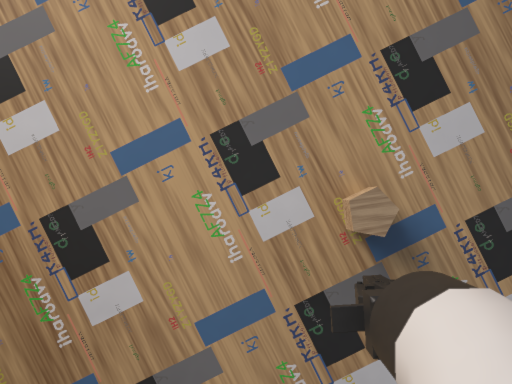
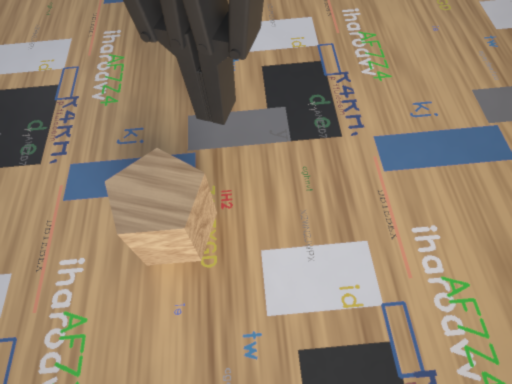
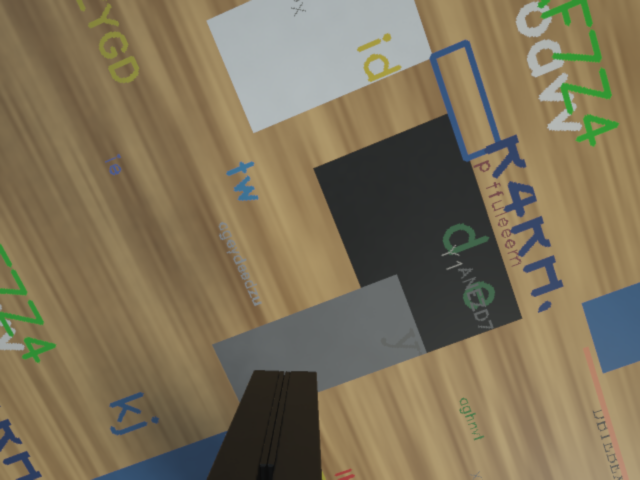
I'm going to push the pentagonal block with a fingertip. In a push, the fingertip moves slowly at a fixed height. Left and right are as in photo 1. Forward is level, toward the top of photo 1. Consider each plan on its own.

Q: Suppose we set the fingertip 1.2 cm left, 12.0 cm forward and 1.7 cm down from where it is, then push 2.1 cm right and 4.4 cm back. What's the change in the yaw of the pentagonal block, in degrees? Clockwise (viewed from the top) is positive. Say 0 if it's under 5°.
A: 39

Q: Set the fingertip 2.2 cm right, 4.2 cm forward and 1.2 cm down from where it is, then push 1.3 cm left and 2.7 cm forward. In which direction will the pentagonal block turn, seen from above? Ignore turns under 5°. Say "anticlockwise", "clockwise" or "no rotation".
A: anticlockwise

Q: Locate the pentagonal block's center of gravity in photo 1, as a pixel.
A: (368, 212)

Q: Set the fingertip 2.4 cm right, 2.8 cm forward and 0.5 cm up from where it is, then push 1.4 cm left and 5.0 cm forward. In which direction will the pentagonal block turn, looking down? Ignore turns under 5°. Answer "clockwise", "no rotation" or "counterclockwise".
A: counterclockwise

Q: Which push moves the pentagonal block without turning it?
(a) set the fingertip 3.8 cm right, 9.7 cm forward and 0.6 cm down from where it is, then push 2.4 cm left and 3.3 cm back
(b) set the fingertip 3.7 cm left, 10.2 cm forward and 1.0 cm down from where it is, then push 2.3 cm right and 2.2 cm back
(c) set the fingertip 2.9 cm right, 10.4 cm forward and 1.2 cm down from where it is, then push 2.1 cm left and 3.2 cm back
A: (b)

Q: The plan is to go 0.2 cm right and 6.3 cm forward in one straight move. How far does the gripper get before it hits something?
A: About 3.7 cm
